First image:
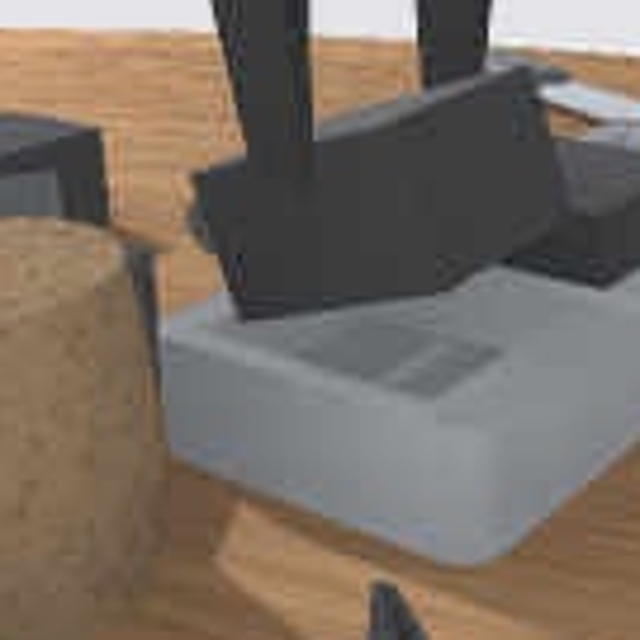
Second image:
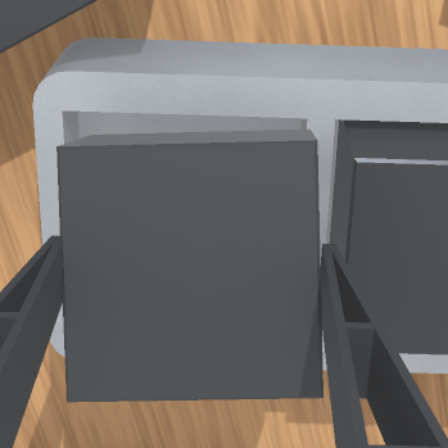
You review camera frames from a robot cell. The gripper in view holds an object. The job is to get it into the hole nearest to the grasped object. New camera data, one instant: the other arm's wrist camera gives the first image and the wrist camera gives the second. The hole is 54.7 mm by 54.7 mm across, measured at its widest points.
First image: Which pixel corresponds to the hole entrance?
(396, 314)
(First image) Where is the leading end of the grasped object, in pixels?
(410, 267)
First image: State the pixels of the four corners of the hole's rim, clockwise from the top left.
(196, 329), (370, 248), (589, 300), (430, 401)
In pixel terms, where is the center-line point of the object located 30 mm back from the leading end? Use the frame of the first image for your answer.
(363, 120)
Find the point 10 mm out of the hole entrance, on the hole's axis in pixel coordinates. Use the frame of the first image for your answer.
(395, 266)
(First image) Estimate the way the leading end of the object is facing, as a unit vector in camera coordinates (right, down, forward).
[0.32, 0.92, 0.21]
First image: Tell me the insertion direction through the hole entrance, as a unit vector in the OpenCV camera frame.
[0.07, 0.91, 0.42]
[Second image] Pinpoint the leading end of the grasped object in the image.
(203, 240)
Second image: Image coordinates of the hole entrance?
(184, 222)
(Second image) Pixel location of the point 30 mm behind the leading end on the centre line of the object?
(190, 272)
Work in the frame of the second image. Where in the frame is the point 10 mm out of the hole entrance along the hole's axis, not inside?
(180, 244)
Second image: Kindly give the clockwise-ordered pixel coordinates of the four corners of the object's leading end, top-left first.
(94, 137), (307, 132), (312, 342), (102, 346)
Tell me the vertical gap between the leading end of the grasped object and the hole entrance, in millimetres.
8 mm
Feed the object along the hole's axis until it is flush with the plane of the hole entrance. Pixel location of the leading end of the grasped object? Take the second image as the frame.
(205, 222)
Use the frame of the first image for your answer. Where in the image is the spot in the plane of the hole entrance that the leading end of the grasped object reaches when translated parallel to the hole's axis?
(411, 306)
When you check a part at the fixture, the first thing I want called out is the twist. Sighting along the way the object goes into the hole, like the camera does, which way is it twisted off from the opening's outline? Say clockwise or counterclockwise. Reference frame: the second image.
counterclockwise
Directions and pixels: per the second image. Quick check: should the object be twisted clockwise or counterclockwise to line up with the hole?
clockwise
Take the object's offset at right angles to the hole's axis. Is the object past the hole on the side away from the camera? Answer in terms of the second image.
No
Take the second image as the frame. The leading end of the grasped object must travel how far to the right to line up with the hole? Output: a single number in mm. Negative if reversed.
-5
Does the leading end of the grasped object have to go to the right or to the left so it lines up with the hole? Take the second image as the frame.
Left
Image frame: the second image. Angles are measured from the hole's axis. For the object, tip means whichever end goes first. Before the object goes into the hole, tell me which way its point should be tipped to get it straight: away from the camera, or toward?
Toward
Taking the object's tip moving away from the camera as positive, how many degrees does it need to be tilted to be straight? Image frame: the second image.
-18.3°
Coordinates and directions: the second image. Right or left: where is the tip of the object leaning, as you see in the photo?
right
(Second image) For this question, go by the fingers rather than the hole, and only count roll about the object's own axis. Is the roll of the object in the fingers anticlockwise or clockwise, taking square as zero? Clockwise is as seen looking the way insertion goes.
Anticlockwise
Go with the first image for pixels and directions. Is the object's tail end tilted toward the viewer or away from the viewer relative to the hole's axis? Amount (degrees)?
Away, 9.8 degrees
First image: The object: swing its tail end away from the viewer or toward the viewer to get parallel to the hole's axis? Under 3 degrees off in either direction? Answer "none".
Toward
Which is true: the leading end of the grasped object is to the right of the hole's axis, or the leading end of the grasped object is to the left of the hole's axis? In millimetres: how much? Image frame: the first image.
Right, 3 mm
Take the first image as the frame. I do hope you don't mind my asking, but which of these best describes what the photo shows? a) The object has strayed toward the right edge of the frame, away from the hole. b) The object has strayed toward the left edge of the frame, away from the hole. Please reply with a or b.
a
